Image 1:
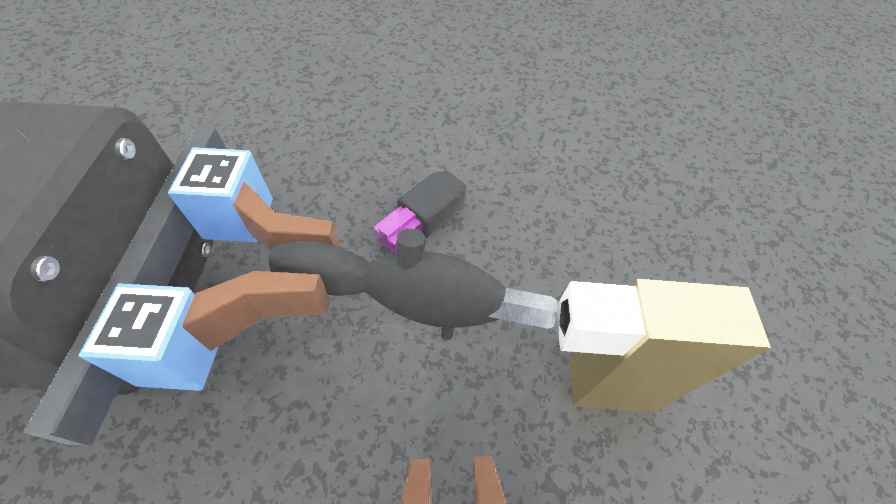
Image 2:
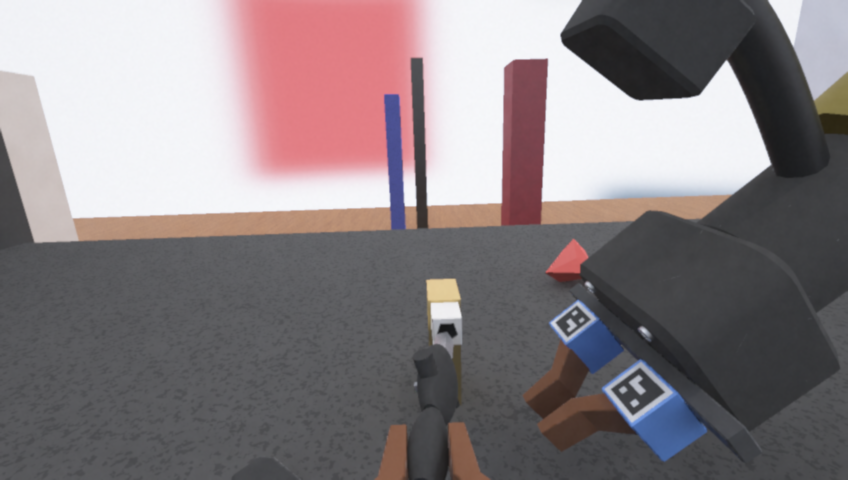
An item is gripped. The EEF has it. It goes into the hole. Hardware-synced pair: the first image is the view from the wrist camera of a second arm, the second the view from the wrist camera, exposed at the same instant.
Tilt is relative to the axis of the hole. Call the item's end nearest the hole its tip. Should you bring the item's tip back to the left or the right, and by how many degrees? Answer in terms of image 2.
The left, 8°

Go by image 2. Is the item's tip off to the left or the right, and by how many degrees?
The right, 8°

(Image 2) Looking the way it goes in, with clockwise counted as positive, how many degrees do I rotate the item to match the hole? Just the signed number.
+15

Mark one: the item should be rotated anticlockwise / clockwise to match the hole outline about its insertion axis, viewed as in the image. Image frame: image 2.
clockwise

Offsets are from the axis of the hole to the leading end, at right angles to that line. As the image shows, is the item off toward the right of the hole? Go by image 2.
No

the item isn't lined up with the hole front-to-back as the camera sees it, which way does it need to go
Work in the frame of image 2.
forward, toward the camera

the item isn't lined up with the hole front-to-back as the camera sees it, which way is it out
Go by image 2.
back, away from the camera
